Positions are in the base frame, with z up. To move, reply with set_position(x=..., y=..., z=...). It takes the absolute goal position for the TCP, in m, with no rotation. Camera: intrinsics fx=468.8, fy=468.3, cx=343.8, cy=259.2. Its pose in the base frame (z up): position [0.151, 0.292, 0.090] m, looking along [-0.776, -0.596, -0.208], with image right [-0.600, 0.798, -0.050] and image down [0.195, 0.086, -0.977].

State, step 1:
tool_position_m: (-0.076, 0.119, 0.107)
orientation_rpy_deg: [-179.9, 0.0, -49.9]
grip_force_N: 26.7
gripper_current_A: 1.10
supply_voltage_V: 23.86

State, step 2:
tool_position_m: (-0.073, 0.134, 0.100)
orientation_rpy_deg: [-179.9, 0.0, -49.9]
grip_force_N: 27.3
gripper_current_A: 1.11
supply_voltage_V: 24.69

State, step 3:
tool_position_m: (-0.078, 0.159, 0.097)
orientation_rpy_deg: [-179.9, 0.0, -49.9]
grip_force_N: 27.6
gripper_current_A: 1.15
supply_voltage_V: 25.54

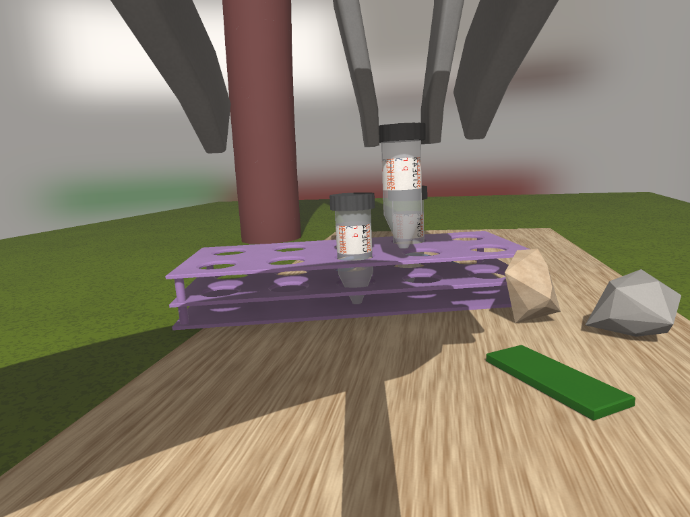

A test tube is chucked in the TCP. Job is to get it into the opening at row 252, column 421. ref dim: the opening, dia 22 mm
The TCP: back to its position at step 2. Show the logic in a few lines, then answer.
Now at (-0.078, 0.159, 0.097)
Move by (0.005, -0.025, 0.003)
x: -0.078 + 0.005 = -0.073
y: 0.159 - 0.025 = 0.134
z: 0.097 + 0.003 = 0.100
Answer: set_position(x=-0.073, y=0.134, z=0.100)
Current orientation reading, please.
[-179.9, 0.0, -49.9]
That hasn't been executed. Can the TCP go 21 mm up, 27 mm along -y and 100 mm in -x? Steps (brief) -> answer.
Now at (-0.078, 0.159, 0.097)
Move by (-0.100, -0.027, 0.021)
x: -0.078 - 0.100 = -0.178
y: 0.159 - 0.027 = 0.132
z: 0.097 + 0.021 = 0.118
Answer: set_position(x=-0.178, y=0.132, z=0.118)
